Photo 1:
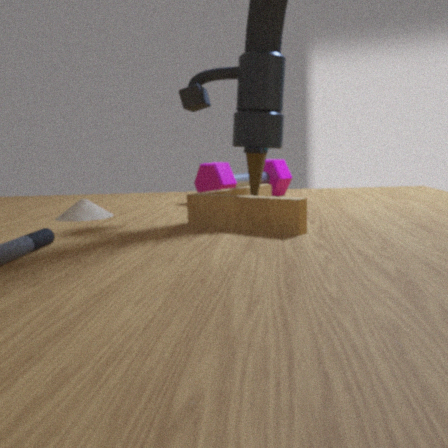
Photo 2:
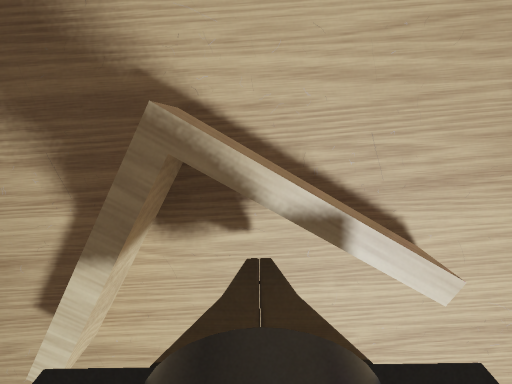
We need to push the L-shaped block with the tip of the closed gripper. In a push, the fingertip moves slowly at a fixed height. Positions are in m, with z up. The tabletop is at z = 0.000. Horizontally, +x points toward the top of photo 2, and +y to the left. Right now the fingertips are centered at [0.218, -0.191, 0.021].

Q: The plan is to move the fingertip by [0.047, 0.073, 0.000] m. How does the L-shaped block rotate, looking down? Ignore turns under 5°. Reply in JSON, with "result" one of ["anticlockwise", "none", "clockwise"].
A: {"result": "none"}
